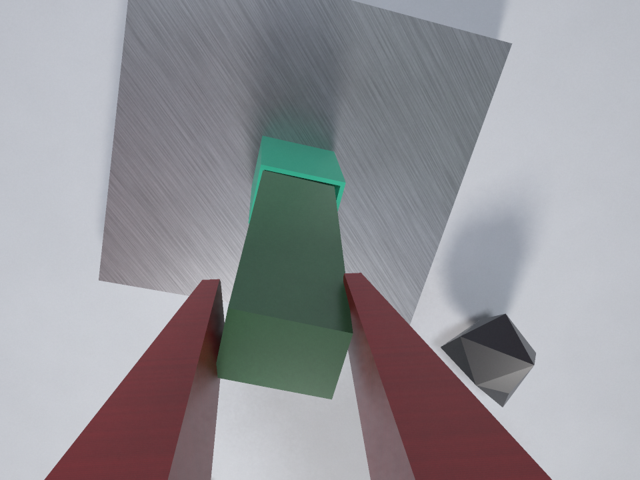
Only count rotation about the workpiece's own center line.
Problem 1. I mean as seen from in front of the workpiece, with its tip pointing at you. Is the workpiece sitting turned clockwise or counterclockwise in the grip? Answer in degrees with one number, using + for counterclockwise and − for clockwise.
14
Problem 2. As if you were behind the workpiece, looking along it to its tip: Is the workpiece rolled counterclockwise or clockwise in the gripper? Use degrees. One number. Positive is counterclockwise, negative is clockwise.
-14
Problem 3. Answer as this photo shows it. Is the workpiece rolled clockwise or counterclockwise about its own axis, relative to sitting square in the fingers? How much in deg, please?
14° clockwise
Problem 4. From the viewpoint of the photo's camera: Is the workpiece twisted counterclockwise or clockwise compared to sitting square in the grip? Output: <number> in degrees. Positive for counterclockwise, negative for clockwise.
-14
